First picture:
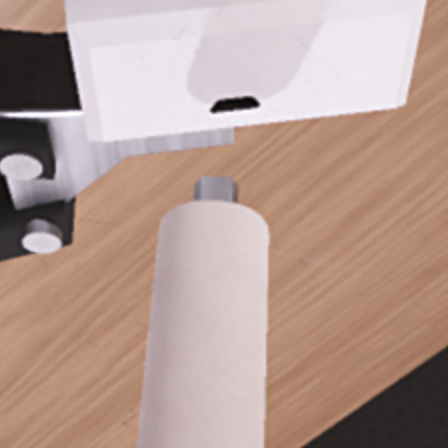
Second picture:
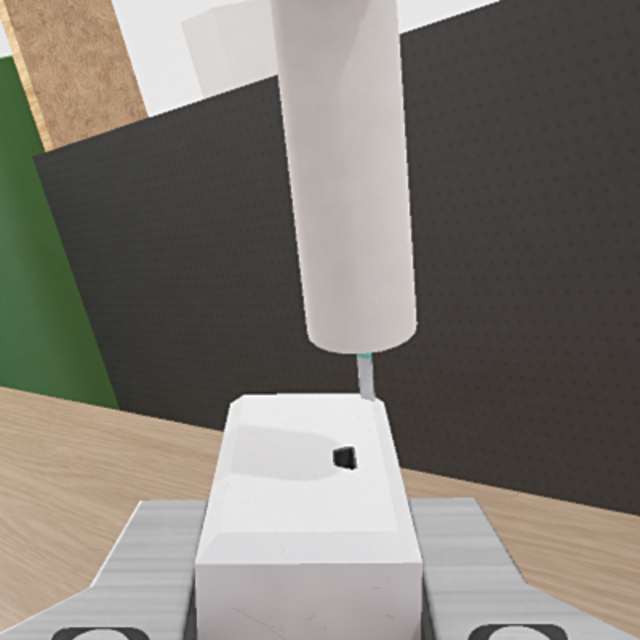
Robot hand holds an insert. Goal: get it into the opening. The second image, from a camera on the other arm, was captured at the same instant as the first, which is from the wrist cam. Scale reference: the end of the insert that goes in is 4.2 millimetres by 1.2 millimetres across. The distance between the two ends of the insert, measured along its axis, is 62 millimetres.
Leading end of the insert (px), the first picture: [217, 180]
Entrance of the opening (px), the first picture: [235, 104]
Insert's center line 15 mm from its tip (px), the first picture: [208, 312]
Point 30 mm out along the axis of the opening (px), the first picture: [287, 386]
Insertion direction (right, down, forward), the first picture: [-0.12, -0.83, 0.54]
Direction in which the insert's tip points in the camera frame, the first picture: [0.06, -0.78, 0.62]
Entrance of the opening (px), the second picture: [344, 457]
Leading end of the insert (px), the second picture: [367, 389]
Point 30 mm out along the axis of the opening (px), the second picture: [345, 119]
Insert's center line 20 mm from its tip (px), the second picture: [347, 162]
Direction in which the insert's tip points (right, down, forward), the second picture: [0.10, 0.92, 0.39]
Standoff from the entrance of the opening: 0.75 cm
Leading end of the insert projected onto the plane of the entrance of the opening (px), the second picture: [366, 471]
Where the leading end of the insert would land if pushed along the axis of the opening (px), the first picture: [206, 119]
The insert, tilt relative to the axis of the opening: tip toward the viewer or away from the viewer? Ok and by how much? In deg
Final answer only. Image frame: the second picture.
10.6° away
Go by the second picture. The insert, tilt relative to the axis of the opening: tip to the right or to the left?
Right
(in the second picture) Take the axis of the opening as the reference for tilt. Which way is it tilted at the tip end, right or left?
right
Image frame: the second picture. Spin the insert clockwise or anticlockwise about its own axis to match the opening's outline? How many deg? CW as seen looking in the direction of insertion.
2.6° anticlockwise
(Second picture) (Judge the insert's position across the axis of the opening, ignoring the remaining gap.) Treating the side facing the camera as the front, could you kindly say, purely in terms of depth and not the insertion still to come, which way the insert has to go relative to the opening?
Toward the back
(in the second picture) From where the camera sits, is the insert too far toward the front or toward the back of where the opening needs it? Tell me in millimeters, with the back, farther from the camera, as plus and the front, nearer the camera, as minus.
-2.7 mm
